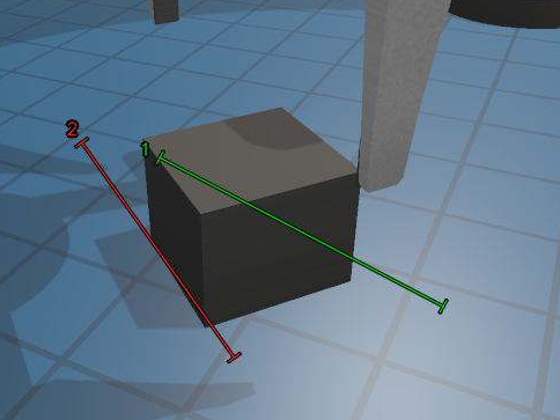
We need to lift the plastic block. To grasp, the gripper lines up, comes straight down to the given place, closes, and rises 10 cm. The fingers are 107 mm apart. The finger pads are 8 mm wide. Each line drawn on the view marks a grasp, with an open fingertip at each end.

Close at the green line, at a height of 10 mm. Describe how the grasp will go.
It's held firmly, and lifts cleanly.
